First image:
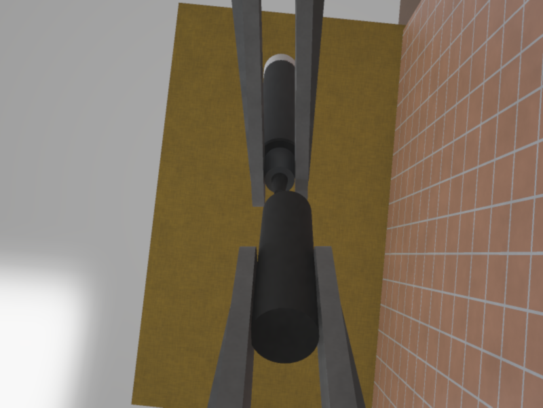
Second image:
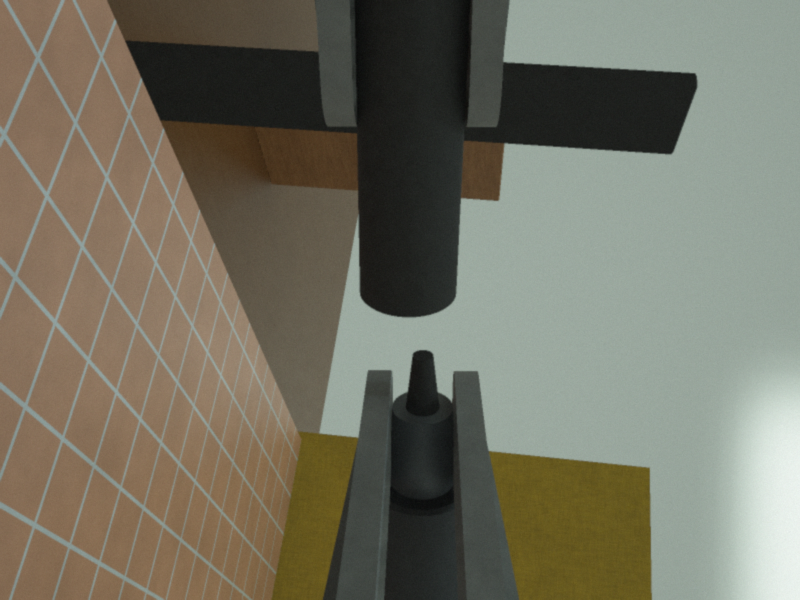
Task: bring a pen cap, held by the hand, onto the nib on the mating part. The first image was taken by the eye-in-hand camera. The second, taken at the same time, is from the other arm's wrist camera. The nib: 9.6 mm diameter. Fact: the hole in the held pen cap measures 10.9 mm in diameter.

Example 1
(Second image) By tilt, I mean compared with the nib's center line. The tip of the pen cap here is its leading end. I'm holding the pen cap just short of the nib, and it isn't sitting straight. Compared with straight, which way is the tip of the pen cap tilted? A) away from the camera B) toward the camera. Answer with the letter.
A
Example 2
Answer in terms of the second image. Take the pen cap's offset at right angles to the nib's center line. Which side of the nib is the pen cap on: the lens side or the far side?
the far side
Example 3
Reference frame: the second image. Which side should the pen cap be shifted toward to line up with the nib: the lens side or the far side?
the lens side
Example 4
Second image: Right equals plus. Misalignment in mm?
-2 mm
